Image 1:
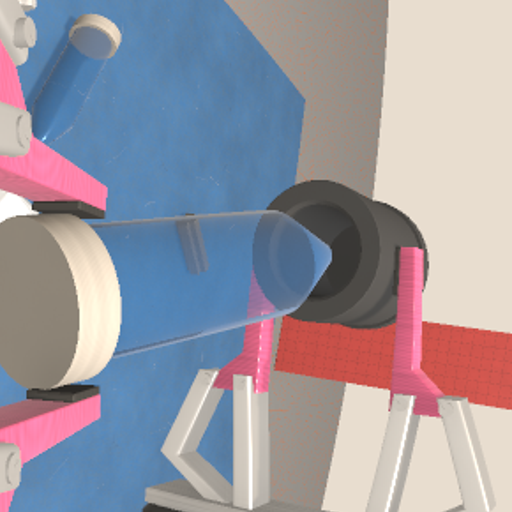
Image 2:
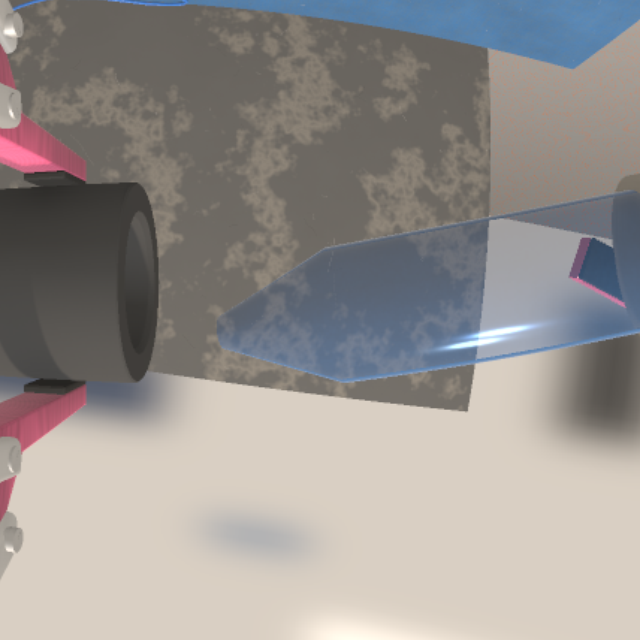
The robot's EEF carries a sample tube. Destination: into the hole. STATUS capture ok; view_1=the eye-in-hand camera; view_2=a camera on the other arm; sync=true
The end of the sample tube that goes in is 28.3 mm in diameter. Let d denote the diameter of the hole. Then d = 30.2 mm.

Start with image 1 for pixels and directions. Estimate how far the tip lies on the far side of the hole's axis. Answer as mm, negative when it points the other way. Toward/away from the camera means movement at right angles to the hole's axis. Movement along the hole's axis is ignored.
-11.3
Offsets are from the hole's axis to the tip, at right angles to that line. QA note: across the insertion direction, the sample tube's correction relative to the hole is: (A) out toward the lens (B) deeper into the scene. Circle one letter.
B
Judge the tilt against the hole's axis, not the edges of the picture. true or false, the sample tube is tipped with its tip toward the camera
true
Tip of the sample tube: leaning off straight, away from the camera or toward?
Toward
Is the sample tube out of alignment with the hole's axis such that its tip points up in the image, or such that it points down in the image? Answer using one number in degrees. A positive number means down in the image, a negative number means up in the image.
-12.9
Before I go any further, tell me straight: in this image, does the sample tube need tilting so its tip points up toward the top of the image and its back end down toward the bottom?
No
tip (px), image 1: (321, 255)
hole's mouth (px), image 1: (314, 250)
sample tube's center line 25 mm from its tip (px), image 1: (271, 263)
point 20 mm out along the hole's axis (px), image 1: (287, 242)
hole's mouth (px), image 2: (141, 282)
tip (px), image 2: (221, 332)
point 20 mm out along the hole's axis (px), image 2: (228, 282)
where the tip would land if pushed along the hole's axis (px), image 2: (138, 331)
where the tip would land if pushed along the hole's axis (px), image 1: (344, 261)
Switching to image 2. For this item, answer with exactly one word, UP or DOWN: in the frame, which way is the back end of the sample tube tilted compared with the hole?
UP
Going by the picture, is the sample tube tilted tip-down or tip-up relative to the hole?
tip-down
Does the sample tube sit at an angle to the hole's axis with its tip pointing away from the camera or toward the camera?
away
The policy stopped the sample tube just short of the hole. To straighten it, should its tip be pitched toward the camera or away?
Its tip should be pitched toward the camera.
